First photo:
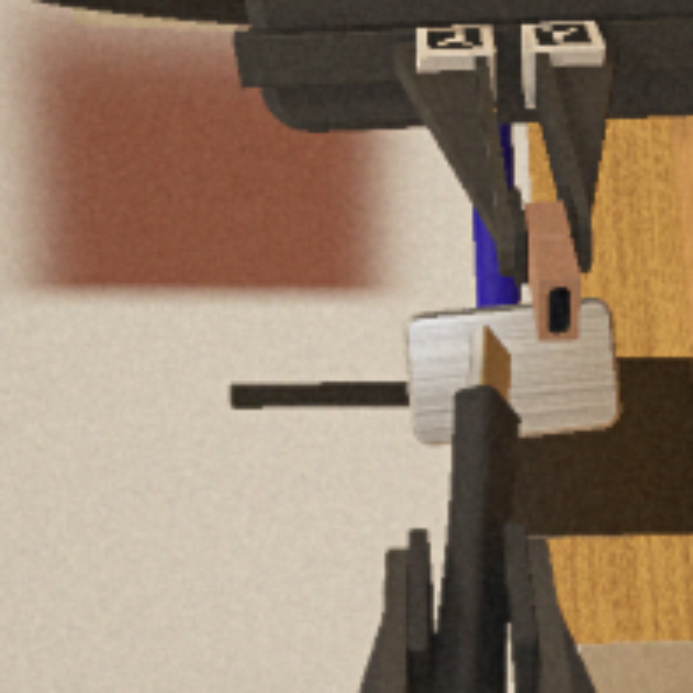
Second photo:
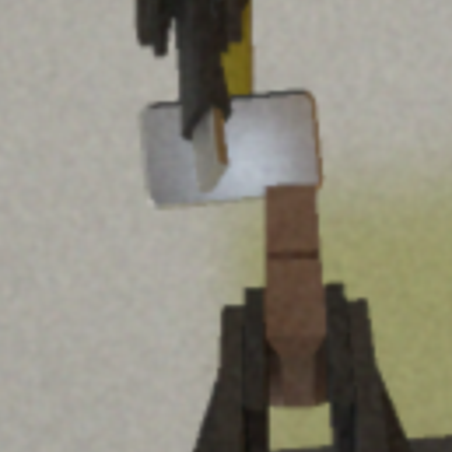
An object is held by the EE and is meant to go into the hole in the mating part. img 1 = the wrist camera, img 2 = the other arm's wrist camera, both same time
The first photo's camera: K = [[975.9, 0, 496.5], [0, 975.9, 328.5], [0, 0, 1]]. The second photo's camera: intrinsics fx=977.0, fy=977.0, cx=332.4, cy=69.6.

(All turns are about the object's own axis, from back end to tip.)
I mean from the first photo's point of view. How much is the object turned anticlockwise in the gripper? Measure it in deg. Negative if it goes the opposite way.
28

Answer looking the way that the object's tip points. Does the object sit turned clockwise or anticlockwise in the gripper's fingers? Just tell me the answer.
anticlockwise

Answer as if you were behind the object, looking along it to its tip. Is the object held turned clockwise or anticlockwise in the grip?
anticlockwise

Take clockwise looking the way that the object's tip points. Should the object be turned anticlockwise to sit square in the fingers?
no

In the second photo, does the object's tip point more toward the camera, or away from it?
toward
